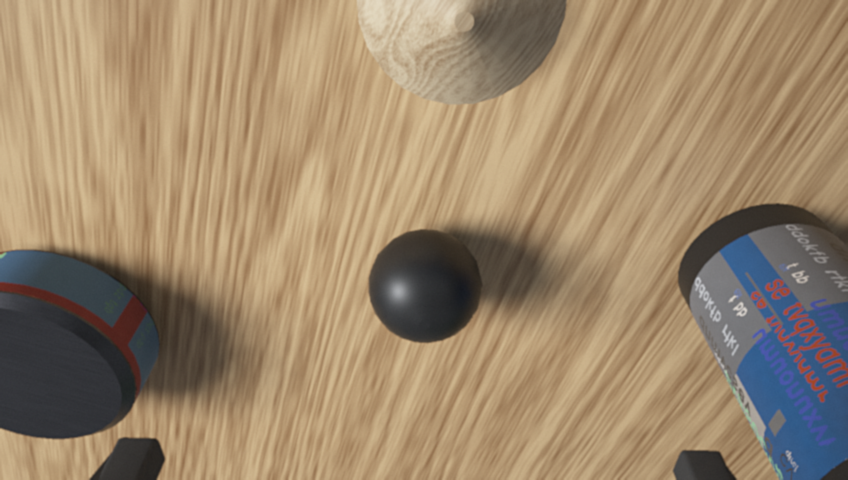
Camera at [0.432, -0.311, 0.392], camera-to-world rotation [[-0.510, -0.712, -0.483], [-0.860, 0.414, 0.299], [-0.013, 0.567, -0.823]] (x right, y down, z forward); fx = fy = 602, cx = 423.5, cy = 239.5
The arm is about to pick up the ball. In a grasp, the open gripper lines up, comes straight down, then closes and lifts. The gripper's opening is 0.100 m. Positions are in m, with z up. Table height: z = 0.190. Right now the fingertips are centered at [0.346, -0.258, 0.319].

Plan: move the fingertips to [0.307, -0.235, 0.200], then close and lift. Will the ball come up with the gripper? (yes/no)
yes

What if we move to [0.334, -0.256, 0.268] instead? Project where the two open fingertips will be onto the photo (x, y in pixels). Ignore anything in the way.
[256, 319] and [620, 327]
